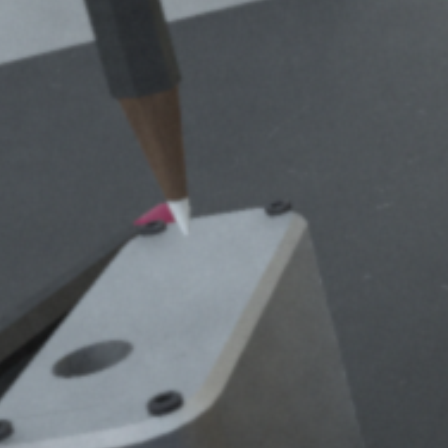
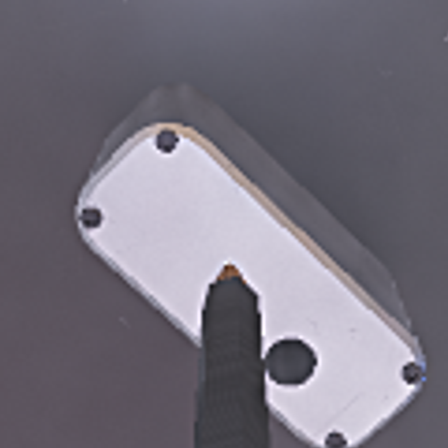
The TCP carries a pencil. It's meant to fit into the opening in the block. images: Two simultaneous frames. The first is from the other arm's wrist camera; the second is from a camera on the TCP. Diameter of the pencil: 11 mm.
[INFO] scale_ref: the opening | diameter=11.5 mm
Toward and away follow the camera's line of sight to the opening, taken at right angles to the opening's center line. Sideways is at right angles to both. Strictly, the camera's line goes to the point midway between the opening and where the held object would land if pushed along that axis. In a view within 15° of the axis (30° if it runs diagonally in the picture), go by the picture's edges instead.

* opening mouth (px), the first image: [92, 358]
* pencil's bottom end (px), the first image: [187, 234]
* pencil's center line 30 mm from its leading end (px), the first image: [139, 60]
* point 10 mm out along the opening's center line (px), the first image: [73, 298]
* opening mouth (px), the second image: [290, 362]
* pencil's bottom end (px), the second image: [229, 262]
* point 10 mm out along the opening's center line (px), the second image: [292, 380]
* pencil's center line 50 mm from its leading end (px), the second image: [230, 352]
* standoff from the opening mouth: 7.6 mm
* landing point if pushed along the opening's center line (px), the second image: [229, 251]
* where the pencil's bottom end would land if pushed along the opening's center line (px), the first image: [199, 275]
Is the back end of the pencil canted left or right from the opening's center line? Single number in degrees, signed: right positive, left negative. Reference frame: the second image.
0.2
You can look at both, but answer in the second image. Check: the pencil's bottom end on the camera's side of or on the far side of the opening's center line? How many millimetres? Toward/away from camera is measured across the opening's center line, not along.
camera's side, 26.0 mm
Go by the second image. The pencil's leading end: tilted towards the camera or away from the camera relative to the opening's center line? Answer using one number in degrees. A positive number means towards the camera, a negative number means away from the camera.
-0.5
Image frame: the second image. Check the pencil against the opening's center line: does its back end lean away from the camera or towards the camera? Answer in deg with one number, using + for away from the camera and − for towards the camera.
-0.5
